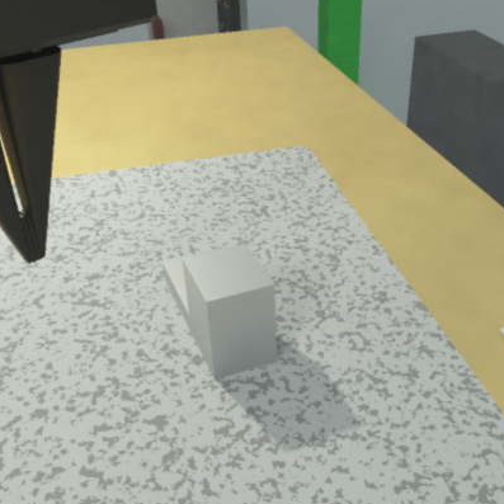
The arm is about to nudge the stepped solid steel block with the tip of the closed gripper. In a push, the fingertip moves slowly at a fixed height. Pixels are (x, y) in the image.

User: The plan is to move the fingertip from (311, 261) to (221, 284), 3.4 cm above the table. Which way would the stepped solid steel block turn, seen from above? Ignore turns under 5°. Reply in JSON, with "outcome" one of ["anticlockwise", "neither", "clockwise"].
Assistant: {"outcome": "anticlockwise"}
